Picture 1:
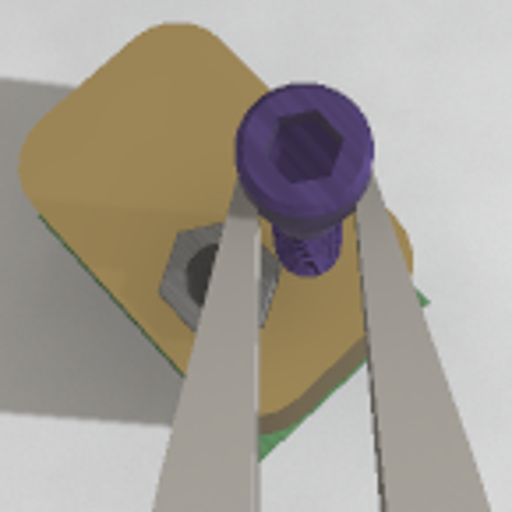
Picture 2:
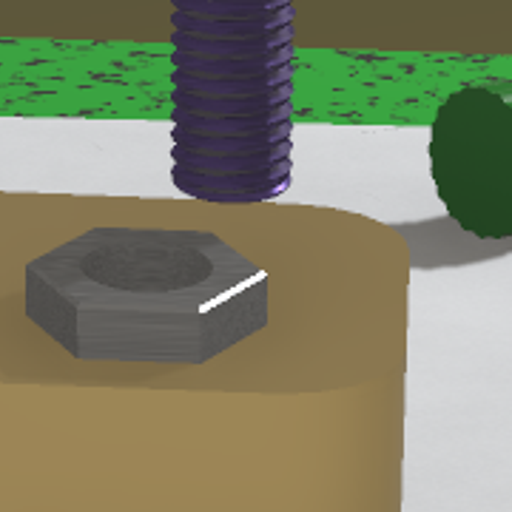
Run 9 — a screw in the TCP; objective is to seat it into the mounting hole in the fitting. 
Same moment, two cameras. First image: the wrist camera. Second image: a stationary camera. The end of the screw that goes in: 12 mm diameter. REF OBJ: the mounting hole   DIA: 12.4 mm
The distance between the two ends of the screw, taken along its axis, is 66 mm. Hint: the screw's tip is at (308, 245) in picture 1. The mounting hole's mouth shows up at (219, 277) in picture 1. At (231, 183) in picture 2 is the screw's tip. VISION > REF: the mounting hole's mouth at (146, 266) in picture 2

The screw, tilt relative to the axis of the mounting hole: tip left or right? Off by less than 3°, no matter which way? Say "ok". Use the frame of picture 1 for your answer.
ok
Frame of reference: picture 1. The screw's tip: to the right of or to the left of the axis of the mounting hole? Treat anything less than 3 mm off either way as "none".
Right
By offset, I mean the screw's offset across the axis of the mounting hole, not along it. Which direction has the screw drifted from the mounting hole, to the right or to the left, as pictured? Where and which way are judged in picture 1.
It has drifted to the right.
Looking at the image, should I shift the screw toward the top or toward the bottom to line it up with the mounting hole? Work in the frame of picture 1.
Shift it toward the bottom of the image.
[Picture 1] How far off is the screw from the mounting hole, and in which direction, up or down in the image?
5.0 mm up
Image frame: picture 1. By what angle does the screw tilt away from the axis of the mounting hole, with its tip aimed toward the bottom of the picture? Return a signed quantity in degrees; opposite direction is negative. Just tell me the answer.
0
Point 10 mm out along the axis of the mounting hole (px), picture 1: (215, 267)
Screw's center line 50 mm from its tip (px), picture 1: (305, 176)
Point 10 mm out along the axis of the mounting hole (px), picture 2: (146, 165)
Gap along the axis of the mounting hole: 2.8 mm
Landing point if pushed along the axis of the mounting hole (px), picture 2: (231, 210)
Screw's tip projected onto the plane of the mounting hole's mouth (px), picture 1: (308, 249)
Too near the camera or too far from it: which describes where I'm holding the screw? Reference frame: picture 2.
Too far from it.
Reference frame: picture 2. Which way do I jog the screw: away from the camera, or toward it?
toward
